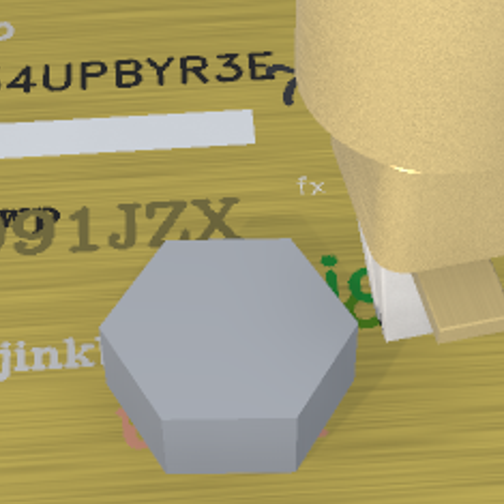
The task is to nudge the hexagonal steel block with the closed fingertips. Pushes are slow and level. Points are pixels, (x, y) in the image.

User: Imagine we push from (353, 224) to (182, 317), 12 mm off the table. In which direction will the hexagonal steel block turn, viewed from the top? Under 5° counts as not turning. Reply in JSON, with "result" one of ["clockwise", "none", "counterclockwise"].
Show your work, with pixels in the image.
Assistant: In the image, it goes mostly left.
The center of mass is at (229, 354).
The push's line passes above the center of mass.
Pushing left, above the center of mass, turns it counterclockwise.
Answer: {"result": "counterclockwise"}
